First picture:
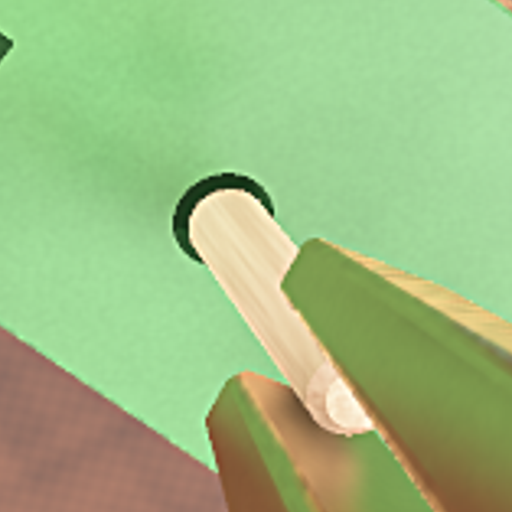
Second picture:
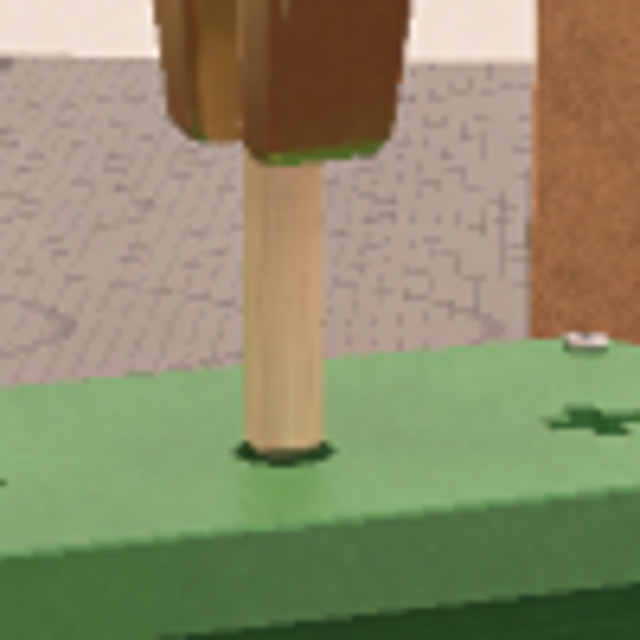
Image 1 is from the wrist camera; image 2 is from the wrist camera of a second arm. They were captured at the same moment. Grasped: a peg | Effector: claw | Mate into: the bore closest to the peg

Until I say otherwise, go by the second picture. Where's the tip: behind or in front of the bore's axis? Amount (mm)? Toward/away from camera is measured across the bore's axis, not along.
0.0 mm
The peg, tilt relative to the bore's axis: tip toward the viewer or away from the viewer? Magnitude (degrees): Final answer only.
0°
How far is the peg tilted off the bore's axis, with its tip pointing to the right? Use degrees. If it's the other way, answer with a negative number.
0
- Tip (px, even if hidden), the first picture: [223, 221]
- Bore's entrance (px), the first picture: [223, 220]
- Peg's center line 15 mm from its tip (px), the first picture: [281, 297]
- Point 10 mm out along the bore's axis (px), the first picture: [260, 269]
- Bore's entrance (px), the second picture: [283, 451]
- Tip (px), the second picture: [283, 449]
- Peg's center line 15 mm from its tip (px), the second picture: [283, 266]
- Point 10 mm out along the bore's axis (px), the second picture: [283, 329]
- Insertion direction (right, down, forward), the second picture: [0.00, 0.94, 0.35]
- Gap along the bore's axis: 0.1 mm
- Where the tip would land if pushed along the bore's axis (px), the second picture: [283, 451]
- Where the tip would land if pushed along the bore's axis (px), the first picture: [223, 220]
